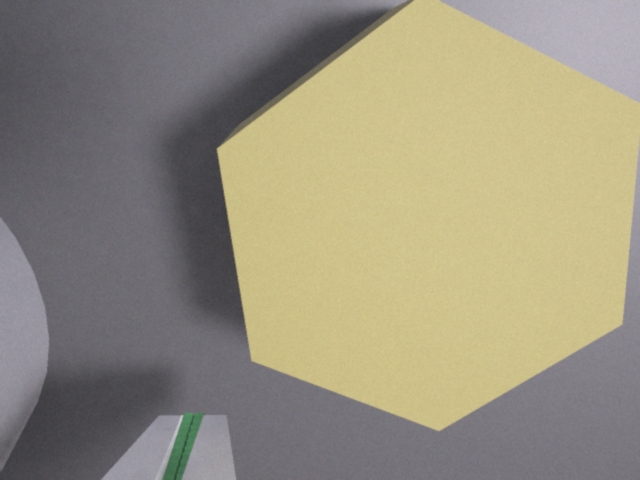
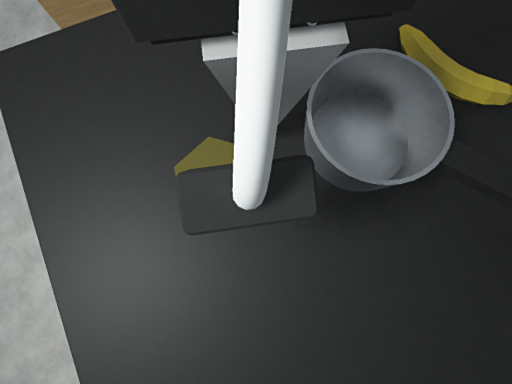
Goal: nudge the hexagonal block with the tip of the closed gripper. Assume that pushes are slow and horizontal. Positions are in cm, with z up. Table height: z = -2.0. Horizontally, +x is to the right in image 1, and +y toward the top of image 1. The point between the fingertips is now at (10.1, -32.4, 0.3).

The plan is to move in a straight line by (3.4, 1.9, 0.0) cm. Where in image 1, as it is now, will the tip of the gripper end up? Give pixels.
(373, 340)

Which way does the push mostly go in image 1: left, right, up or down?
right

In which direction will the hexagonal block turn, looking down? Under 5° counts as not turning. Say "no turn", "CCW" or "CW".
CCW
